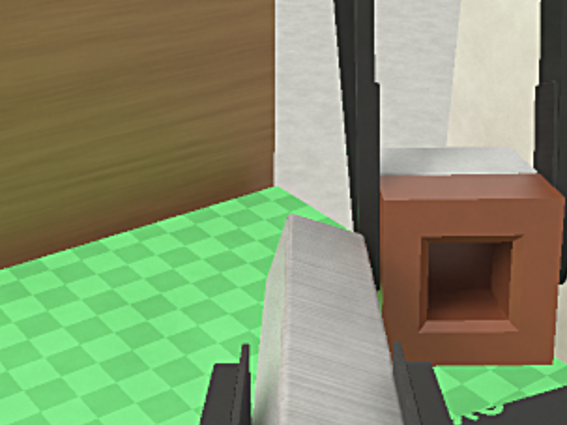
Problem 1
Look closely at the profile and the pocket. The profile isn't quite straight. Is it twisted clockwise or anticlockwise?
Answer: clockwise
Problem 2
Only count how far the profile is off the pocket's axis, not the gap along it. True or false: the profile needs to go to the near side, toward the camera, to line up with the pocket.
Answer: False
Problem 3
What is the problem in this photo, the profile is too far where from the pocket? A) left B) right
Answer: A
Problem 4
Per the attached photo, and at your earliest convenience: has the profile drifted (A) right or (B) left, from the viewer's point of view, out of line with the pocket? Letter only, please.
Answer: B
